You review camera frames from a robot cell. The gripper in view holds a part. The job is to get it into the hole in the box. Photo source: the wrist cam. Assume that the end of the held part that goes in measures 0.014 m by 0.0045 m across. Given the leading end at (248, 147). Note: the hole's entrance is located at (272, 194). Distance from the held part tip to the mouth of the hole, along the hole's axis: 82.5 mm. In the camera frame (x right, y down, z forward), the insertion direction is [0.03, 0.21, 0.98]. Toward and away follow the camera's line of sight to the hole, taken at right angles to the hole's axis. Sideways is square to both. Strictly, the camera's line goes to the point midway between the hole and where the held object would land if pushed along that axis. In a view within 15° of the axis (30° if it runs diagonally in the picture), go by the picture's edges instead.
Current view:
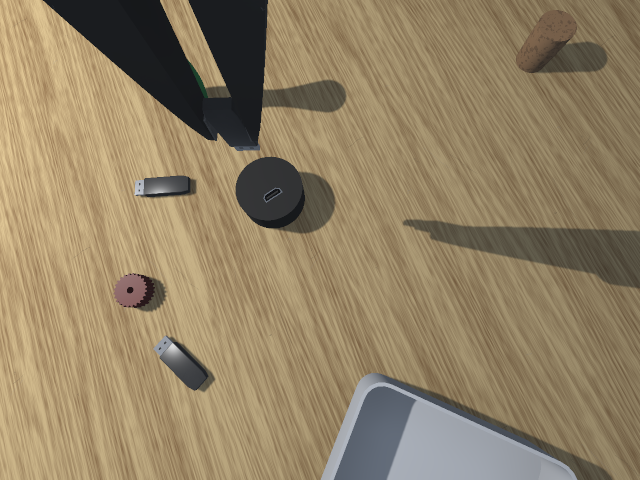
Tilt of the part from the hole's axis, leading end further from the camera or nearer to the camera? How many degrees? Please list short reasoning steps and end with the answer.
If it were straight, the part would be seen about 30° from end-on
It's seen about 28° from end-on
Its top leans 30 - 28 = 2° nearer to the camera, so its leading end points further from the camera
So: Further, 2°
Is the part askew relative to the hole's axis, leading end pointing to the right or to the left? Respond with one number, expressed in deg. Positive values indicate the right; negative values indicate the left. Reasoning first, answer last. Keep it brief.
Leading end at (248, 147)
30 mm back along its center line: (231, 123)
If it were straight, that would be at (234, 119)
The difference has a component of 4.9 px to the left
At about 1.96 px/mm, that's 4.9 / 1.96 = 2.5 mm
Its top leans asin(2.5 / 30) = 5° that way, so its leading end points to the right
So: +5
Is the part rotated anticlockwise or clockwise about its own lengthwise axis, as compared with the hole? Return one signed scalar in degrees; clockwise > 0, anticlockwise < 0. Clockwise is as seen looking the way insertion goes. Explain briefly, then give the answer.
Across its leading end, its midline runs from (237, 147) to (260, 146)
Matched to the hole, that would run from (239, 153) to (258, 140)
So it's rolled about 35° clockwise
So: +35
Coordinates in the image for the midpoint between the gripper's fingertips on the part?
(234, 133)
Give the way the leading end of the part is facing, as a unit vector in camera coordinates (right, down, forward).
[0.08, 0.13, 0.99]
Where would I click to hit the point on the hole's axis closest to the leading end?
(248, 147)
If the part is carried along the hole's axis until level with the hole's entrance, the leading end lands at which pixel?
(272, 194)
